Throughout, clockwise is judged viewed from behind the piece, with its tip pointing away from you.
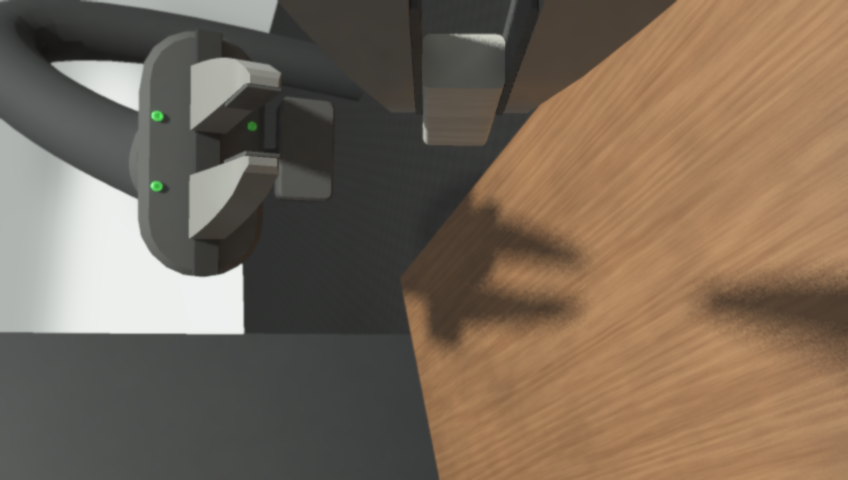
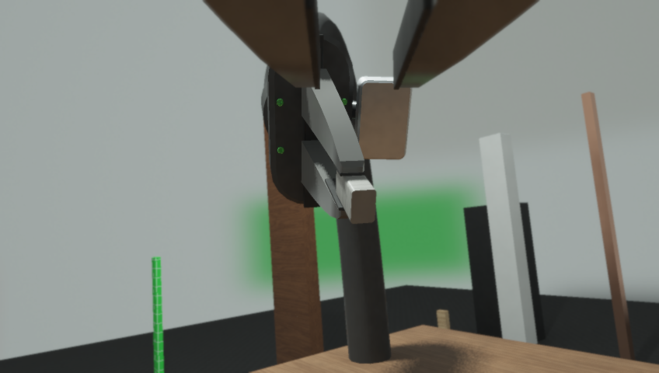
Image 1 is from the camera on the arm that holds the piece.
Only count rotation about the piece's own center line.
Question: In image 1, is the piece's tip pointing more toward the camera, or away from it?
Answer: Away
